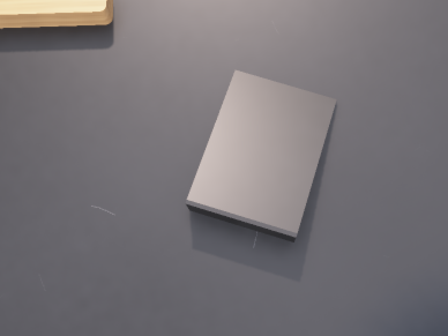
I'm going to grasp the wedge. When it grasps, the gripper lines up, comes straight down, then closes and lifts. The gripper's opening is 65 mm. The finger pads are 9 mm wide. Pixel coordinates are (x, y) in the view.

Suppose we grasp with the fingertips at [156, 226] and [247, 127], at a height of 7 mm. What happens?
A finger hits the wedge on the way in.
